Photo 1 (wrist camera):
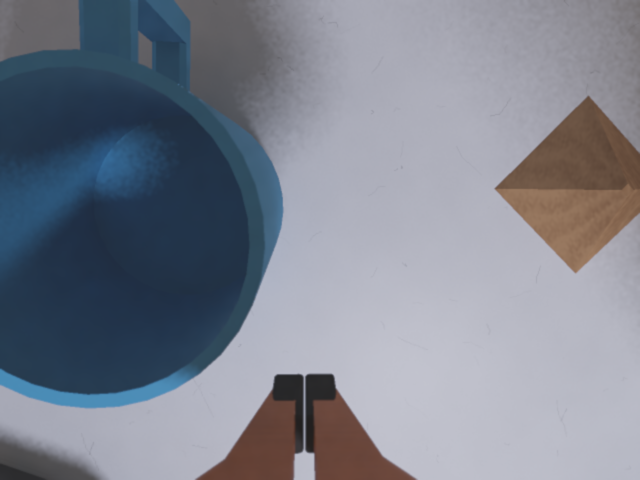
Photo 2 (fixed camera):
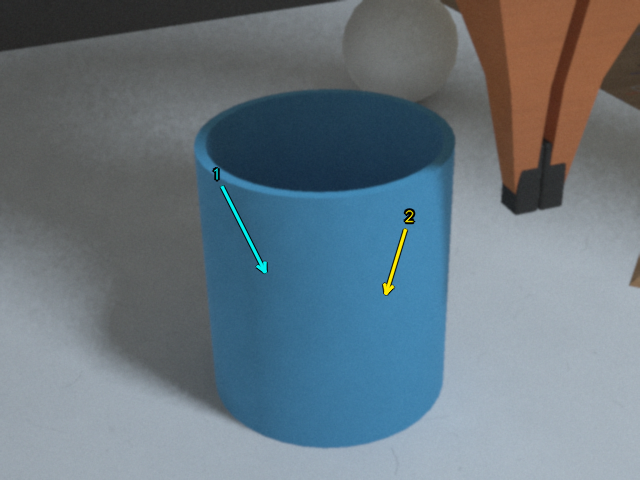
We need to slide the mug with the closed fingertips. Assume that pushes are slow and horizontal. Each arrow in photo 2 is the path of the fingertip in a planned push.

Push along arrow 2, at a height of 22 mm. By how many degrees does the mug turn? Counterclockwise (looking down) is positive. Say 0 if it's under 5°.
-21

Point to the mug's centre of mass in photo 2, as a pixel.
(322, 270)
